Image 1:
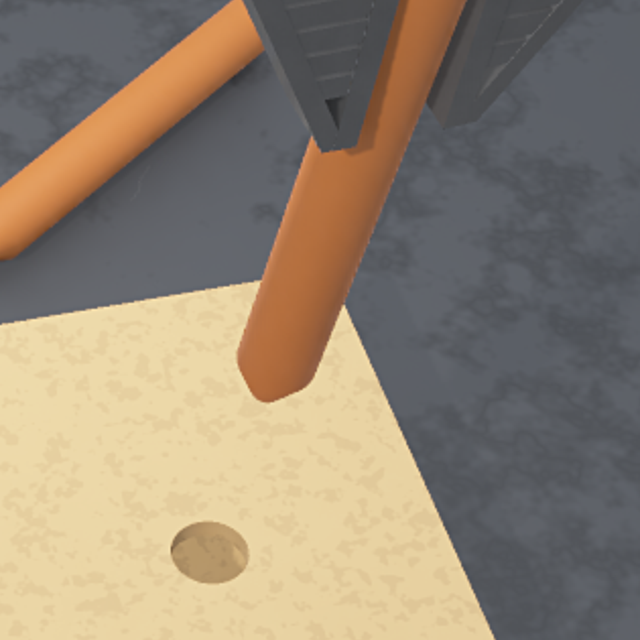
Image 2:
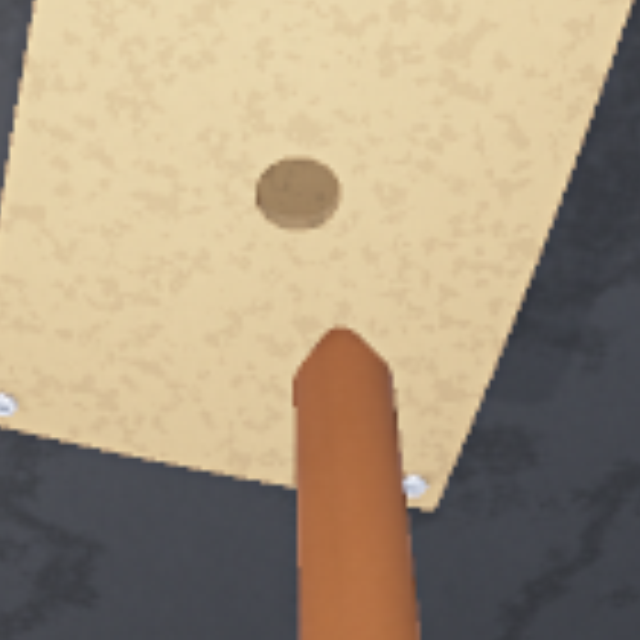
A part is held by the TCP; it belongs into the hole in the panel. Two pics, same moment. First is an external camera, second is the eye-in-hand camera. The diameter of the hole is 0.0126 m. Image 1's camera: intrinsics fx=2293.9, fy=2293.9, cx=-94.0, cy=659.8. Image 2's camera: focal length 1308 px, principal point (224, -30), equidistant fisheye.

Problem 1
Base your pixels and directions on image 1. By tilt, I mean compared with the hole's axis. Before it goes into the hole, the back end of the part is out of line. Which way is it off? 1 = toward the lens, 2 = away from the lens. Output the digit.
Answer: 1

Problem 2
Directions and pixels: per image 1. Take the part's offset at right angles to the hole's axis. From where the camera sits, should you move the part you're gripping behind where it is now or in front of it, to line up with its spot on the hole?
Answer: In front

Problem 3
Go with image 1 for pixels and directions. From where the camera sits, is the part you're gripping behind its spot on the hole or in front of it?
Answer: Behind

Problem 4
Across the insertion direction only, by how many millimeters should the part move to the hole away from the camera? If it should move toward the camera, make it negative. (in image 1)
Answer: -3.4 mm

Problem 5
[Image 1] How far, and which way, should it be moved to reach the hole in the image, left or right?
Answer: 3.9 mm left

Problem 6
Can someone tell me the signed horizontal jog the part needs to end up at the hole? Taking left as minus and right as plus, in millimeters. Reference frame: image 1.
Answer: -3.9 mm

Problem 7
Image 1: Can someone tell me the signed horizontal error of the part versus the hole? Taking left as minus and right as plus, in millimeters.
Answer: +3.9 mm

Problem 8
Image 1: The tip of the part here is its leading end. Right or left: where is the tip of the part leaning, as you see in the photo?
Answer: left
